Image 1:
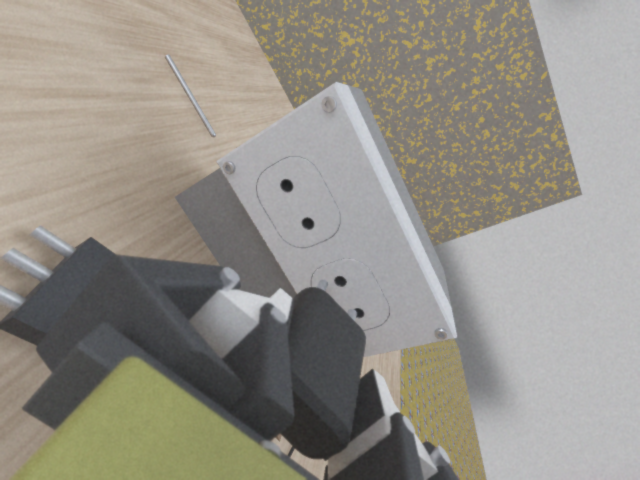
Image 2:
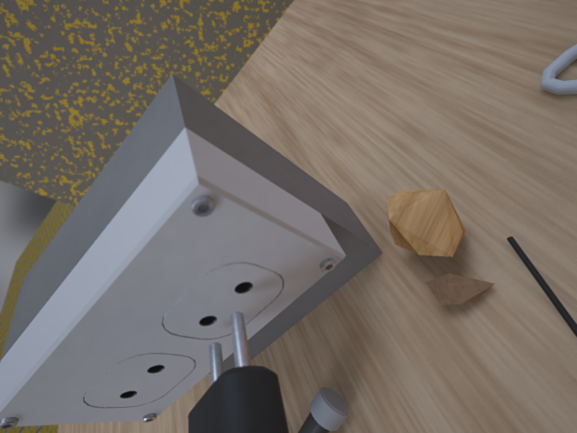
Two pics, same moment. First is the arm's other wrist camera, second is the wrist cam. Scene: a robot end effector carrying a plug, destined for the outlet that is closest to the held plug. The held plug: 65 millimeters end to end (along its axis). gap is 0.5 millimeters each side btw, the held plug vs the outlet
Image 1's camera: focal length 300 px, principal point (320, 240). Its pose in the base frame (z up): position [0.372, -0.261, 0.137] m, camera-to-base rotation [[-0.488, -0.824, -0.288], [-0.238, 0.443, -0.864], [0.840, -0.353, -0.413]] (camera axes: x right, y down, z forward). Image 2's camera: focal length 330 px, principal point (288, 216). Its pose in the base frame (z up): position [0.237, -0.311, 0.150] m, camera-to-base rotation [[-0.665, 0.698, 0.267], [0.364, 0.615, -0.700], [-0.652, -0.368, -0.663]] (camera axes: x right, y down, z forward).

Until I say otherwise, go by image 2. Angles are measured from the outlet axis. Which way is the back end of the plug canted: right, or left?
It's canted left.

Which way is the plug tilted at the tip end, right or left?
Right

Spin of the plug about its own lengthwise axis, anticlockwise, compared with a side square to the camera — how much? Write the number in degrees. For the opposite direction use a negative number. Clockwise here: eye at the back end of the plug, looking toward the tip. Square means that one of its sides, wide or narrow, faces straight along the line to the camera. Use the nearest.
-24.3

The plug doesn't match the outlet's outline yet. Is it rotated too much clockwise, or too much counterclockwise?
It's rotated too much counterclockwise.

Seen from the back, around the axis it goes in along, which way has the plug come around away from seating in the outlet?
Counterclockwise

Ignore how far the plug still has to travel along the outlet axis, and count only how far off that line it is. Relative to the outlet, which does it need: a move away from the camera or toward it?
toward
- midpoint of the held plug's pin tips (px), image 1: (338, 297)
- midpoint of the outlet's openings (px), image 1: (349, 297)
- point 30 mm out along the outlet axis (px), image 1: (335, 340)
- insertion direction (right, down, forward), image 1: [0.27, -0.40, 0.88]
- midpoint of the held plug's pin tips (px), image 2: (225, 330)
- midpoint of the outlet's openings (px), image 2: (225, 304)
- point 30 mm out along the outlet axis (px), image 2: (247, 397)
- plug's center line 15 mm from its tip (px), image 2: (229, 376)
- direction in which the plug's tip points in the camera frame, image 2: [-0.23, -0.68, 0.70]
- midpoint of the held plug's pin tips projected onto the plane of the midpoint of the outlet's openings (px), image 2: (221, 314)
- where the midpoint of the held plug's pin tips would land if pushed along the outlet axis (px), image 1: (340, 290)
